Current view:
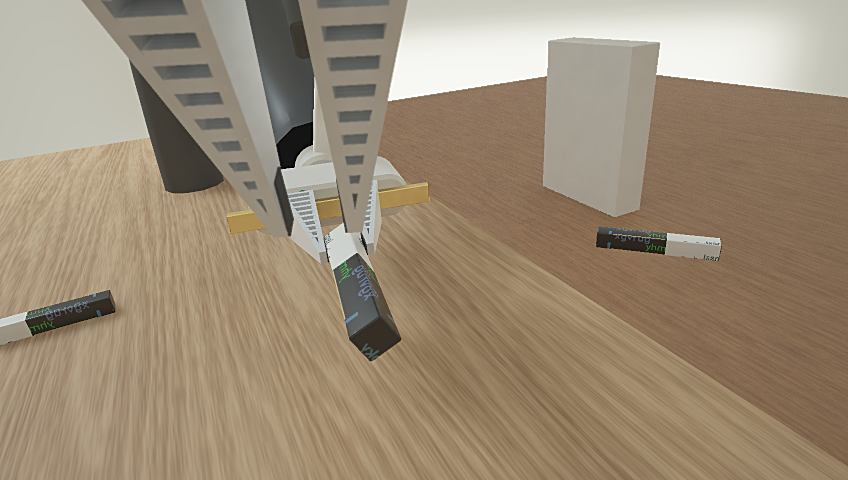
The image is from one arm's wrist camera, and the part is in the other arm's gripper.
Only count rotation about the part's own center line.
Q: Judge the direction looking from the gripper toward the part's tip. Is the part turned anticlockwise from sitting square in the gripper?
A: No
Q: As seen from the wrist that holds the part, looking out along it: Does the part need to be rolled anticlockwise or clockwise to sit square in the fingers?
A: Anticlockwise
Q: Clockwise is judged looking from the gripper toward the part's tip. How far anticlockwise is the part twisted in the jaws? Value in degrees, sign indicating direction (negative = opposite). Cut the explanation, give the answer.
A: -28
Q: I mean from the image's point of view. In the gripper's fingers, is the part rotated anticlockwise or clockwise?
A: Anticlockwise
